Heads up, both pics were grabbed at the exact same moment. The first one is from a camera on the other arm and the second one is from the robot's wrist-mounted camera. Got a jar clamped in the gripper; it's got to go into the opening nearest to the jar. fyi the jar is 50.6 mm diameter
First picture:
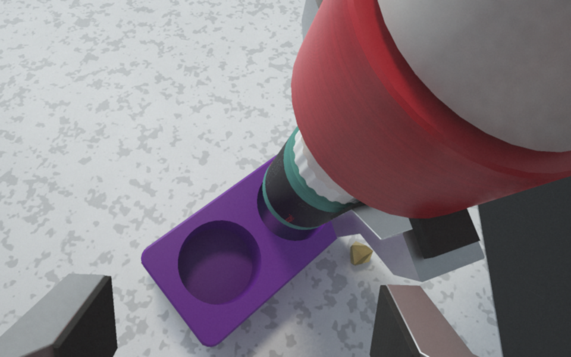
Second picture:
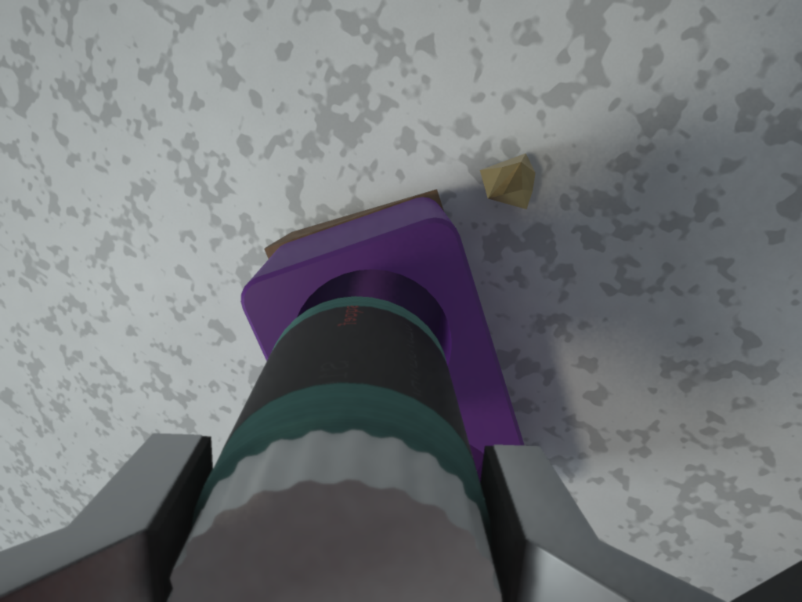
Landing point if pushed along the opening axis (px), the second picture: [361, 348]
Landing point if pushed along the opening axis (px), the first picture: [291, 198]

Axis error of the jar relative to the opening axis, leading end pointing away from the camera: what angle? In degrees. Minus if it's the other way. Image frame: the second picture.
0.0
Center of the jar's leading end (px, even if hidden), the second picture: [359, 379]

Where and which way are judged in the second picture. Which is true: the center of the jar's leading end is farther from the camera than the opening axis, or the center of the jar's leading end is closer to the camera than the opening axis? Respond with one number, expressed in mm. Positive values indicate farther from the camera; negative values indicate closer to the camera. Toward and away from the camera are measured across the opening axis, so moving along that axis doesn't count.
1.0

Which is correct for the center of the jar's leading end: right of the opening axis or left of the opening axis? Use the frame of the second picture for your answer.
Left

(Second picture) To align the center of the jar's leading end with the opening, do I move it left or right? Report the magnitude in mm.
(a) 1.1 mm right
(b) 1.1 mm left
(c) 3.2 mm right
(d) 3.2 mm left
c
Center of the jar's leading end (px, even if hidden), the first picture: [301, 190]
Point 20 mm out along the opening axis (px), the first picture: [302, 195]
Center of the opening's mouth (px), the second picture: [372, 346]
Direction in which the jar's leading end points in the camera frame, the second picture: [-0.03, -0.31, 0.95]
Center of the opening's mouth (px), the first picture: [294, 203]

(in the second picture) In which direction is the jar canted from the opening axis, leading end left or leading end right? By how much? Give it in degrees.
0.0°
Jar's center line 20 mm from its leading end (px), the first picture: [311, 181]

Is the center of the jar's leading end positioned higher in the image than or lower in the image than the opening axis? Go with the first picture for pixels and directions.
Higher

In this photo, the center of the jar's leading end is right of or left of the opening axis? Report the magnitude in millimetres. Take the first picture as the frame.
1.8 mm left

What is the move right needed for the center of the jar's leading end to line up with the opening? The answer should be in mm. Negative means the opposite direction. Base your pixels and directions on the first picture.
1.8
